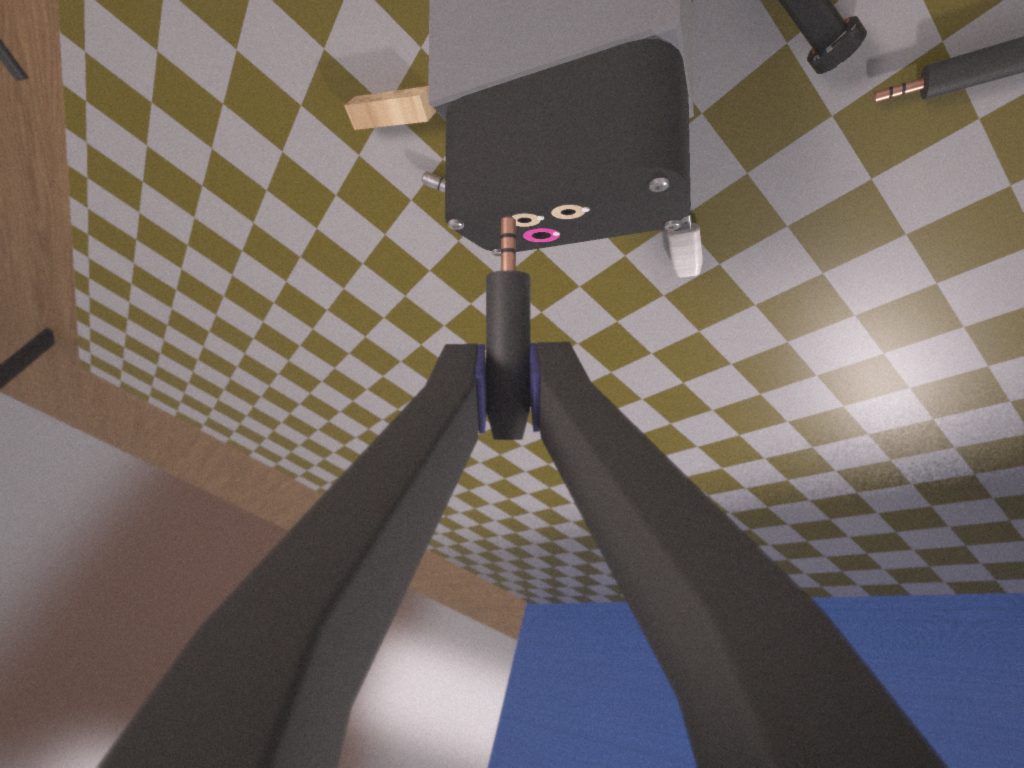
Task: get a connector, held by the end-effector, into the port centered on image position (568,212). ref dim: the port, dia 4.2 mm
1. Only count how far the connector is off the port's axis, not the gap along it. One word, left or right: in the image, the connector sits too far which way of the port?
left
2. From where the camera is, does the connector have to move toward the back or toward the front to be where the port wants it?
back
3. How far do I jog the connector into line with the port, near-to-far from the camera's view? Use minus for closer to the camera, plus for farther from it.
+19.2 mm
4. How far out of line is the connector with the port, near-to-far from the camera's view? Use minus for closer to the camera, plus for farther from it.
-19.2 mm
